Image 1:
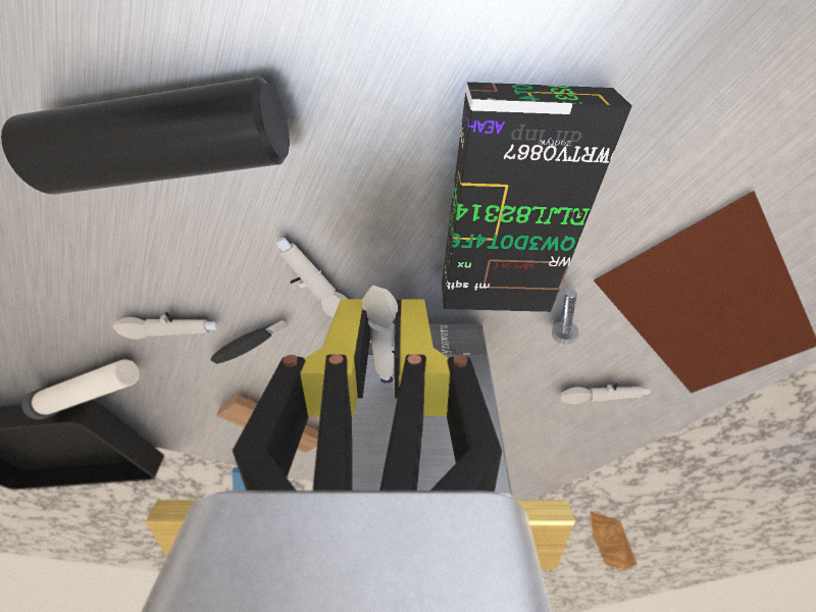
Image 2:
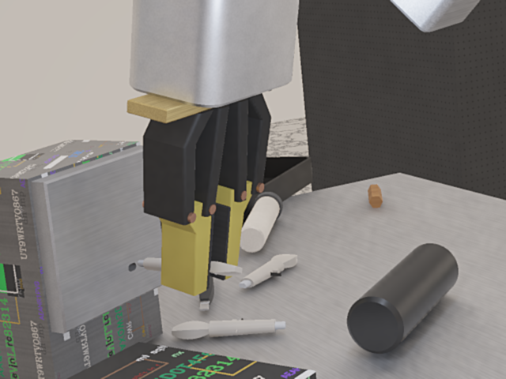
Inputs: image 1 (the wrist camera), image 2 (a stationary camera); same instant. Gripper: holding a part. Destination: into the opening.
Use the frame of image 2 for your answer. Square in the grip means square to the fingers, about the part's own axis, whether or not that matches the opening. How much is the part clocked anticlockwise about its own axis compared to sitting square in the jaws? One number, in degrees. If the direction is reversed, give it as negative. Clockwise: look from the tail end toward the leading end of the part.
-25

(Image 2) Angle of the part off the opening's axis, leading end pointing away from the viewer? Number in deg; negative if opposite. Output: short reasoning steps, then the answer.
Leading end at (140, 263)
50 mm back along its center line: (223, 268)
If it were straight, that would be at (223, 271)
The difference has a component of 0.6 px toward the viewer
At about 1.22 px/mm, that's 0.6 / 1.22 = 0.5 mm
Its tail end leans asin(0.5 / 50) = 1° that way, so its leading end points away from the viewer
So: +1

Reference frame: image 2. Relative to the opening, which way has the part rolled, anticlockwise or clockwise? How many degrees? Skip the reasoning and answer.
25 deg clockwise

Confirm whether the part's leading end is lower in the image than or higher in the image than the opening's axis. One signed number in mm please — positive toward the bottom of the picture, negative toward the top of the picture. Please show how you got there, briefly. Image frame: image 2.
Leading end at (140, 263), opening at (132, 267)
Gap along the axis ≈ 4.8 mm
Pushed straight in, it lands at (132, 262)
Its miss has a component of 4.5 px toward the top of the picture
Scale that way ≈ 2.03 px/mm
Offset = 4.5 / 2.03 = 2.2 mm
So: -2.2
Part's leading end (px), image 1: (384, 377)
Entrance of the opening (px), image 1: (386, 379)
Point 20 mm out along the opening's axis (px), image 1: (385, 353)
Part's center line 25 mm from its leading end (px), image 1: (382, 344)
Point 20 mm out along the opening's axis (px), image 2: (164, 270)
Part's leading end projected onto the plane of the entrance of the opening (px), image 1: (385, 383)

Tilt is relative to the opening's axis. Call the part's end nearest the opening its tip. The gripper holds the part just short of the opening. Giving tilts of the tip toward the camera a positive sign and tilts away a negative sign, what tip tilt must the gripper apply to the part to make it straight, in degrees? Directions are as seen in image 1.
+2°

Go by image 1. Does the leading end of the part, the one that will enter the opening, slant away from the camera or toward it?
away
